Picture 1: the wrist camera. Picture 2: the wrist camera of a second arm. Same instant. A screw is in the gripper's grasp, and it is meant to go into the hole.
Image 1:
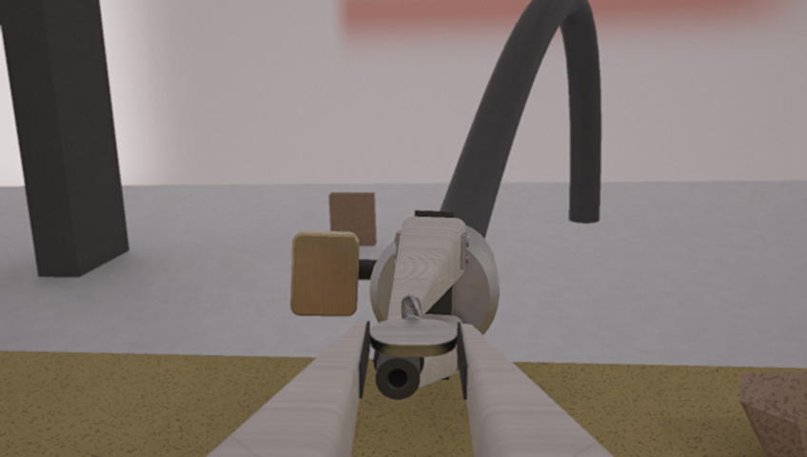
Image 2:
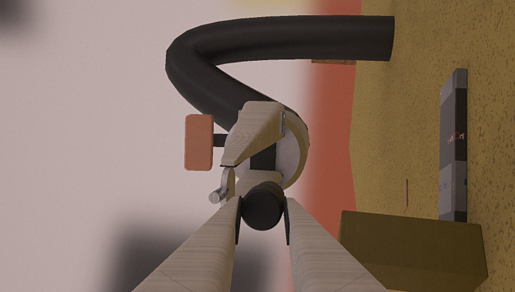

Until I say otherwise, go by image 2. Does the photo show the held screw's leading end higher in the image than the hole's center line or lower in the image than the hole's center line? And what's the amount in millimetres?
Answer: 3.2 mm lower

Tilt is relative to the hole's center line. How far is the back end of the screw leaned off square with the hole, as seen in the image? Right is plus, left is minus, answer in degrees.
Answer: 2.3°

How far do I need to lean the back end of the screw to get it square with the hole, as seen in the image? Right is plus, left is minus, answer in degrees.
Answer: -2.3°

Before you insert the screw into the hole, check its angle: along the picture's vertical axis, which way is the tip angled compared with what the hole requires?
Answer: Up

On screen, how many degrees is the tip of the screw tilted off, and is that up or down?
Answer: 2.3°, up

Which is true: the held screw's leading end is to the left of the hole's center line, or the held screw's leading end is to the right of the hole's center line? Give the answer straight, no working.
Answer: Left
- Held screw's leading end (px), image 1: (410, 303)
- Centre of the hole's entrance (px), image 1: (397, 379)
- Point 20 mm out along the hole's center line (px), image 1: (395, 410)
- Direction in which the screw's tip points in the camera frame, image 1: [-0.02, -0.26, 0.97]
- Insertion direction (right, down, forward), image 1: [0.02, -0.22, 0.98]
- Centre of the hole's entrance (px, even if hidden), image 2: (269, 196)
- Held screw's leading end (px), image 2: (214, 198)
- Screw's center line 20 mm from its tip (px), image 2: (225, 190)
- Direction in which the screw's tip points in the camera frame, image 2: [-0.21, 0.07, -0.98]
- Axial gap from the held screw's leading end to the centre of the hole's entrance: 4.8 mm
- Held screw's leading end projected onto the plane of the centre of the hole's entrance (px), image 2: (211, 200)
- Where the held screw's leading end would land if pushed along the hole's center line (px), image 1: (410, 298)

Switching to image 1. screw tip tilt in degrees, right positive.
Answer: -2.3

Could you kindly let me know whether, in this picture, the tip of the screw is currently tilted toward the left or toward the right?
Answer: The tip is tilted toward the left.
